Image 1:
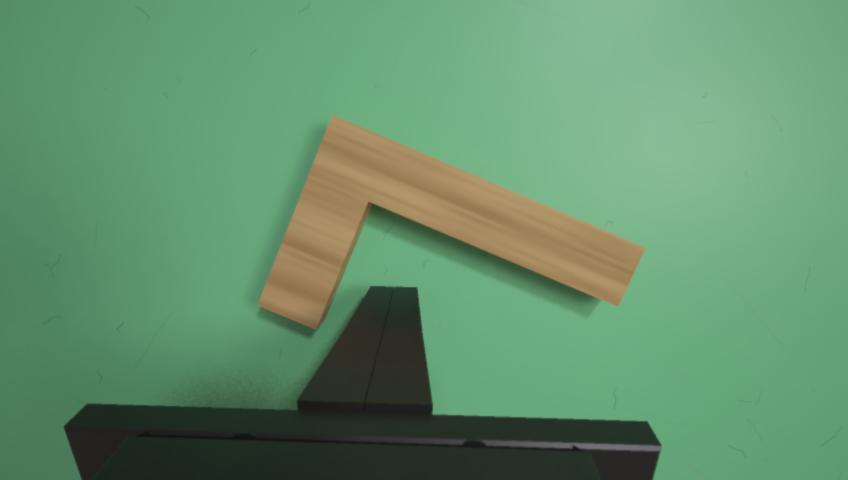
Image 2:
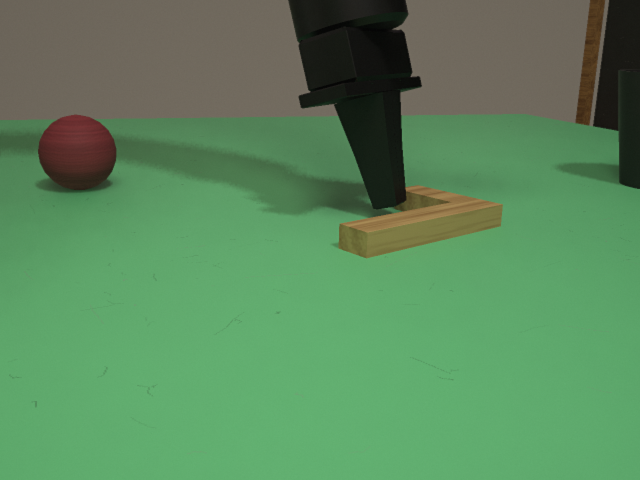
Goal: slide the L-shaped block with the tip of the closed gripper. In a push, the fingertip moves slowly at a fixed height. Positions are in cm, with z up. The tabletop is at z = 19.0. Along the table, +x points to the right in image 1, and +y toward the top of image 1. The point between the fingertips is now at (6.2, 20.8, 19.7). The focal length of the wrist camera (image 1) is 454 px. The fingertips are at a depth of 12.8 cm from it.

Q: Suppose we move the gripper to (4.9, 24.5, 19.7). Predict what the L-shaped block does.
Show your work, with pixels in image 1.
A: The push goes from (394, 305) to (345, 172).
In image 1, it goes mostly up.
The center of mass is at (427, 223).
The push's line passes left of the center of mass.
Pushing up, left of the center of mass, turns it clockwise.
Answer: It slides, and turns clockwise by about 25° (seen from above).

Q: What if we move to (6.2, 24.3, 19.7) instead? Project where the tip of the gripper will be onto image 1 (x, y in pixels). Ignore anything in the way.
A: (393, 182)

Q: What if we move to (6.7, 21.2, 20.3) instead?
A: (411, 295)
